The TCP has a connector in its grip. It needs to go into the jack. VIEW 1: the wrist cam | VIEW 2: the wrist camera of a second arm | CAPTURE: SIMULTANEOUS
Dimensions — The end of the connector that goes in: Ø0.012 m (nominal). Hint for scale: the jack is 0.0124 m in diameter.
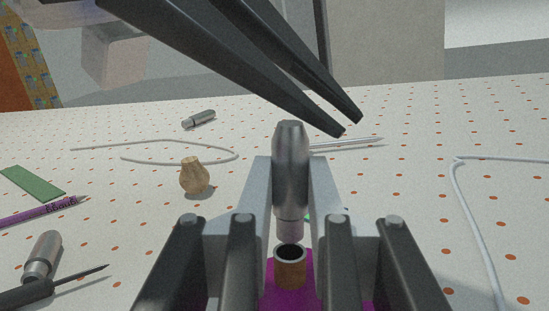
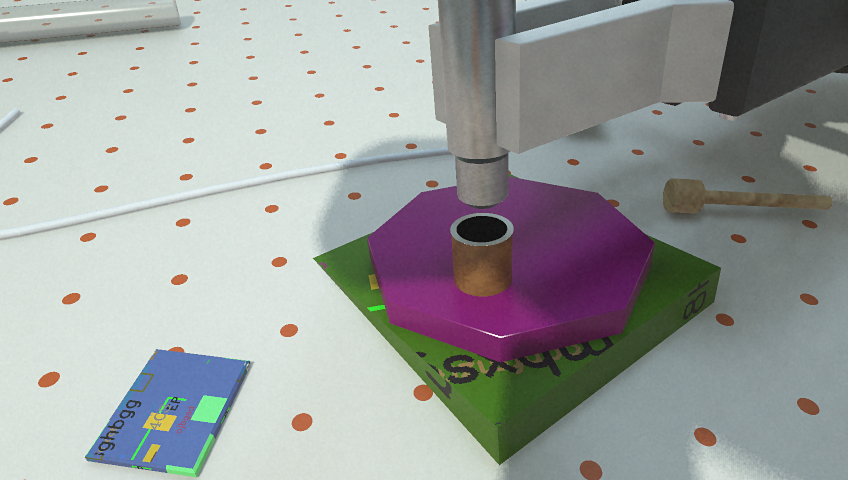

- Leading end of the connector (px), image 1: x=289, y=238
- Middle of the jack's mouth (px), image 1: x=289, y=251
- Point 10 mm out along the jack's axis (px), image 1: x=289, y=233
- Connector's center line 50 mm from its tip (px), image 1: x=290, y=129
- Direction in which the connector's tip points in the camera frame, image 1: [0.01, 0.93, 0.37]
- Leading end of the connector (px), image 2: x=483, y=200
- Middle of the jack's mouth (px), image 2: x=481, y=228
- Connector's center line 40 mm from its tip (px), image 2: x=477, y=22
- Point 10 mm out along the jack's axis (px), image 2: x=480, y=192
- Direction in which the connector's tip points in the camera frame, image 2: [0.08, 0.84, 0.54]
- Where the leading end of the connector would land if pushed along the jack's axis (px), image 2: x=483, y=227
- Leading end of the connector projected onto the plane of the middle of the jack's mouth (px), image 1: x=290, y=252
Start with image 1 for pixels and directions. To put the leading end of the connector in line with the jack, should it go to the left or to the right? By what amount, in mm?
Left, 0.2 mm
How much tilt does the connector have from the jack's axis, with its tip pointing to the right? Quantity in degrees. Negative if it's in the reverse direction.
0
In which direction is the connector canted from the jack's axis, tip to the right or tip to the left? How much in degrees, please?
0 deg
